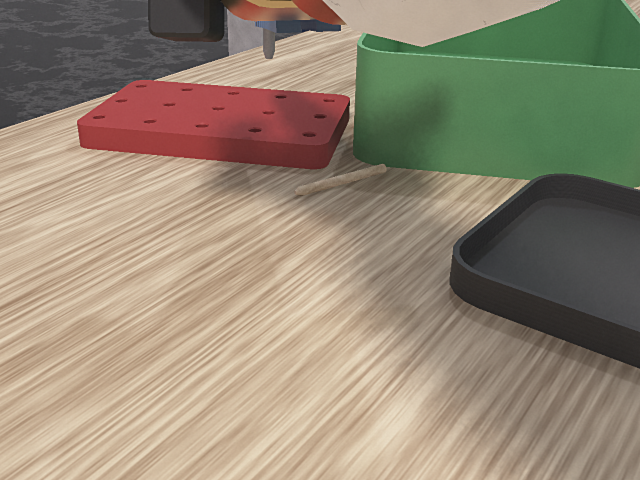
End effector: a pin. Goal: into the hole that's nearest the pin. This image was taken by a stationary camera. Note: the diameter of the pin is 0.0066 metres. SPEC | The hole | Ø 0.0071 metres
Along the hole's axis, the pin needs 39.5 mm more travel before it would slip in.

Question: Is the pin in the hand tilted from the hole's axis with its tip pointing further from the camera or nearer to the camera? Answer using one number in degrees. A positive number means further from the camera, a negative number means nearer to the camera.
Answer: -6
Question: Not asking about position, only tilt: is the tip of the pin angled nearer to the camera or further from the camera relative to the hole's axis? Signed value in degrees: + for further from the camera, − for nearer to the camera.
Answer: -6
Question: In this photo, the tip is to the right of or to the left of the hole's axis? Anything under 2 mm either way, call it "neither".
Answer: Right
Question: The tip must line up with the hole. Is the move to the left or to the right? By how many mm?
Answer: Left, 9 mm
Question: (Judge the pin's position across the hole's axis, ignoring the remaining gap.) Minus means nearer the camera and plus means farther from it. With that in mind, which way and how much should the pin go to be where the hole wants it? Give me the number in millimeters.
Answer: -5 mm
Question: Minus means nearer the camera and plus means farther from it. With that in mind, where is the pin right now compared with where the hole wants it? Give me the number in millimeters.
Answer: +5 mm
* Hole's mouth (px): [255, 129]
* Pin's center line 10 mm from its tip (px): [269, 39]
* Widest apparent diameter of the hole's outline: 12 px
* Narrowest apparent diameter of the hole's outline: 4 px
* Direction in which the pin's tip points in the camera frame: [-0.03, 0.93, 0.38]
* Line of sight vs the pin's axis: 81°
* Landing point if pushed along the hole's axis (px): [269, 126]
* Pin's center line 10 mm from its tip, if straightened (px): [268, 40]
